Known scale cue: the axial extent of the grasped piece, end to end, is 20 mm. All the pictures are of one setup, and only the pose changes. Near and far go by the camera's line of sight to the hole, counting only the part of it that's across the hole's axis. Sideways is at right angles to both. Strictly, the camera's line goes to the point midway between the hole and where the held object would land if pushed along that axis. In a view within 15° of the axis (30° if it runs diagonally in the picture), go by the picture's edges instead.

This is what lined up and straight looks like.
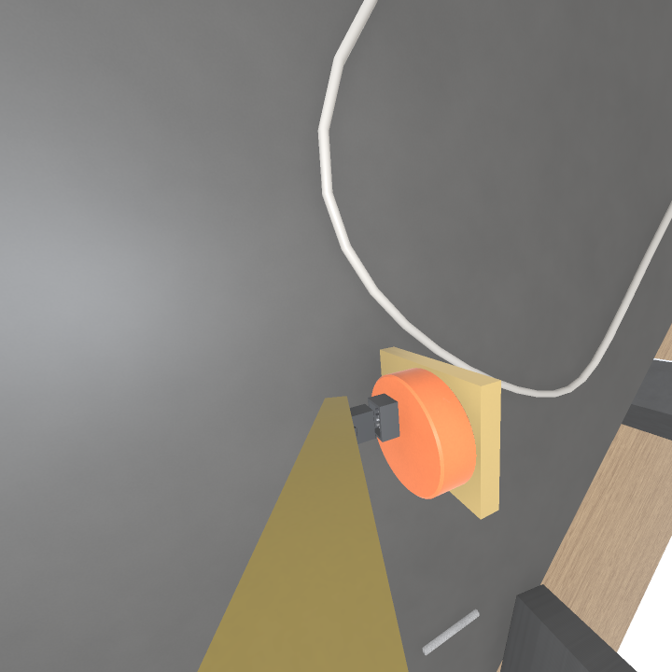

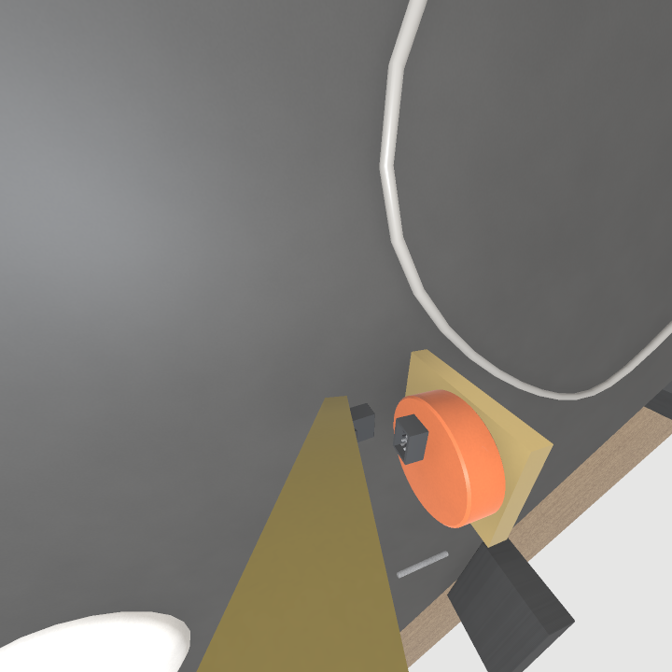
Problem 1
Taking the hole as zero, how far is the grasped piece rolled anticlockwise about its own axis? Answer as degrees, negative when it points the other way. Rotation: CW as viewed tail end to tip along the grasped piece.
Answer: 0
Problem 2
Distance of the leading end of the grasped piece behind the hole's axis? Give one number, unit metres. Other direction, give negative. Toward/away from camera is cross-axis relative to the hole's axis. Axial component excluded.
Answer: 0.0011
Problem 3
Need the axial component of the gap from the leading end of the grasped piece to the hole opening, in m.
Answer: 0.0100

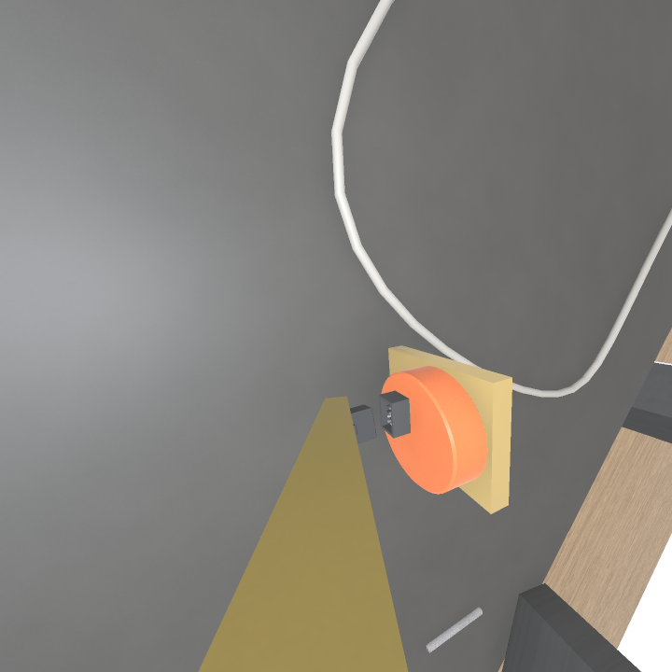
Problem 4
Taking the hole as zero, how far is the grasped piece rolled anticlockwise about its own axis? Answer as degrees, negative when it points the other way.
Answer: 12
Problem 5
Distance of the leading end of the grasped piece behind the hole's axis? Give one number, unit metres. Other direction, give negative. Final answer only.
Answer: 0.0000
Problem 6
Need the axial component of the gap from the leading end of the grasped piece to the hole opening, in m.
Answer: 0.0078

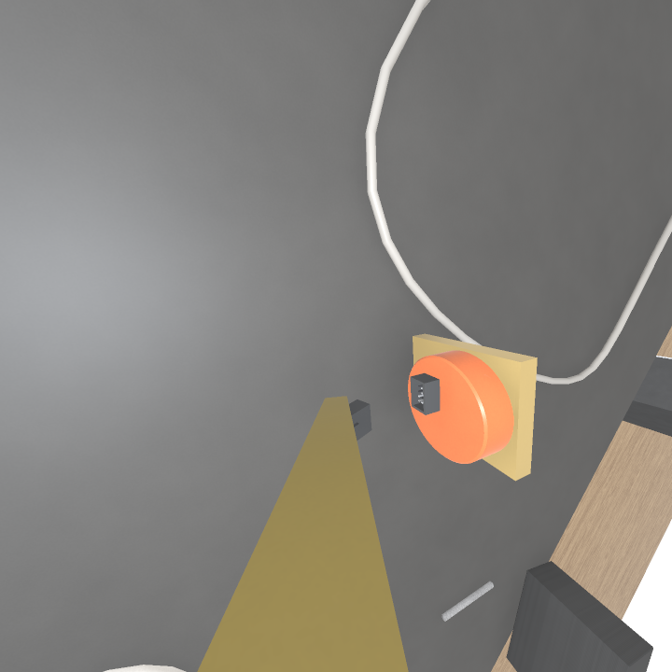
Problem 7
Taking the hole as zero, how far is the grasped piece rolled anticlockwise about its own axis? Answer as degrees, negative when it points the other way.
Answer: -2
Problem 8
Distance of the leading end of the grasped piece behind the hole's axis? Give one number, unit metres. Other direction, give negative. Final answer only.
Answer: 0.0009
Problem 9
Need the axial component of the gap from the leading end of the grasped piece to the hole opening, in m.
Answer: 0.0292

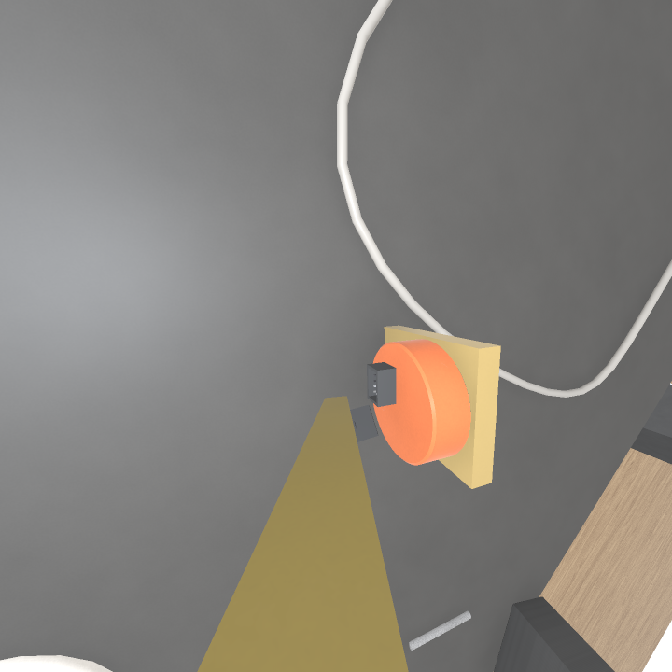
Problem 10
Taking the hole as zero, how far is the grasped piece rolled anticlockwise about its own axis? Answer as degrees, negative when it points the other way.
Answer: 31
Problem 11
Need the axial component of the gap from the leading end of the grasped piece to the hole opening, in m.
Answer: 0.0025
